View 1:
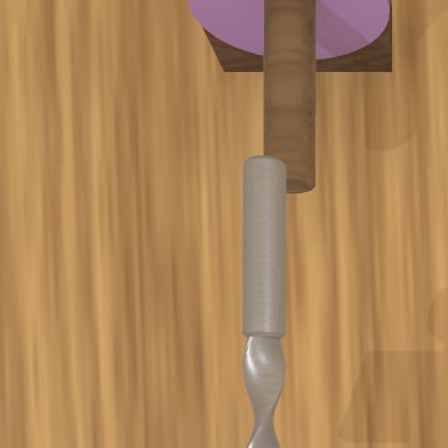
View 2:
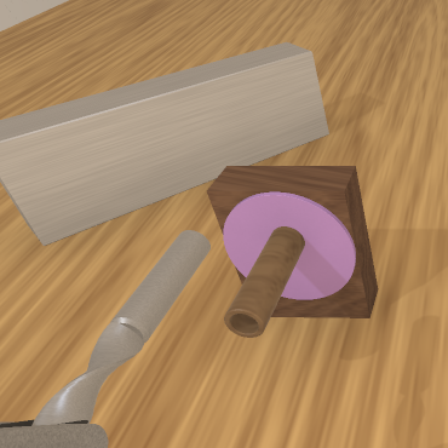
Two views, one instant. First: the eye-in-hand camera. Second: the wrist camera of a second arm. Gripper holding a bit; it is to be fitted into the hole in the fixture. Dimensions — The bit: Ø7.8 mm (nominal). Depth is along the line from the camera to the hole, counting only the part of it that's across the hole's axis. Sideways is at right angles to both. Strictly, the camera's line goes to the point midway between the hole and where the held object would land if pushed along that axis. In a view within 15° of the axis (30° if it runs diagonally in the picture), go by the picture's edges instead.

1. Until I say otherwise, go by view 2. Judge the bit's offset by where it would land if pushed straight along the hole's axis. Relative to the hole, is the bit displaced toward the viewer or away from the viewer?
Toward the viewer
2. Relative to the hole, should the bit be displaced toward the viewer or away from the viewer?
Away from the viewer
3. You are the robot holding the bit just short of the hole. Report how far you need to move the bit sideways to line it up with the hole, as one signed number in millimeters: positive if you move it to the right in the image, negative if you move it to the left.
+21.6 mm
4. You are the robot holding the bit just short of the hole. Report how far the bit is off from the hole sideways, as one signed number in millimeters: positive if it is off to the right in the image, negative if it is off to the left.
-21.6 mm
